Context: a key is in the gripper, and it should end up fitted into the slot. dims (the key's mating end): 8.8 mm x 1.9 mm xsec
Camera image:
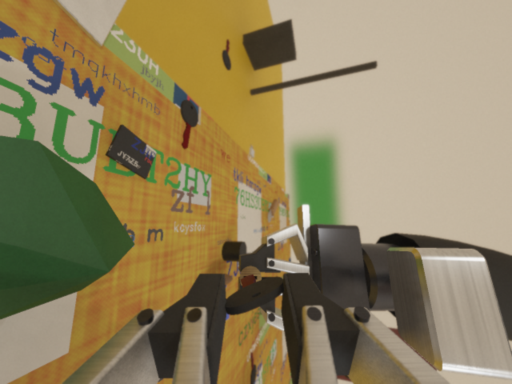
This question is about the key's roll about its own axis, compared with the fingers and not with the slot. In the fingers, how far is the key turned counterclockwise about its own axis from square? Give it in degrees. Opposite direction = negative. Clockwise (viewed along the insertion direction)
21

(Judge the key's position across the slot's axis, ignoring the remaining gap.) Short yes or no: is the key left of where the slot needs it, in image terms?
Yes

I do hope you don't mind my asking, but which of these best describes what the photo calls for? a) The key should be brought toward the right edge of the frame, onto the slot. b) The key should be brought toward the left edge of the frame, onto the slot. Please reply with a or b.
a

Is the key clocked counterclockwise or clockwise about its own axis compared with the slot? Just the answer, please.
Counterclockwise

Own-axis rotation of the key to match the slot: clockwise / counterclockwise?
Clockwise

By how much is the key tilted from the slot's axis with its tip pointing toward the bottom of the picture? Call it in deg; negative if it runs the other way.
-1

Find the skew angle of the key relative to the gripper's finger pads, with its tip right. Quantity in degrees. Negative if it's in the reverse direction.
-6

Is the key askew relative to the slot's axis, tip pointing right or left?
Left

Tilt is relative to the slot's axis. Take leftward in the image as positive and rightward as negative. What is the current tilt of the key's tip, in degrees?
6°
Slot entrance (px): (250, 277)
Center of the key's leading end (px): (247, 277)
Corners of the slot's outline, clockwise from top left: (243, 276), (257, 275), (257, 279), (243, 279)
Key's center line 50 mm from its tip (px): (256, 297)
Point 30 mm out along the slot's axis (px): (249, 286)
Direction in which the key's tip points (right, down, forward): [-0.12, 0.26, 0.96]

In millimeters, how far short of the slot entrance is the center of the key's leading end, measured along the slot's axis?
Can't tell exactly from nearly end-on: about 0 to 5 mm. A look from the side would help.
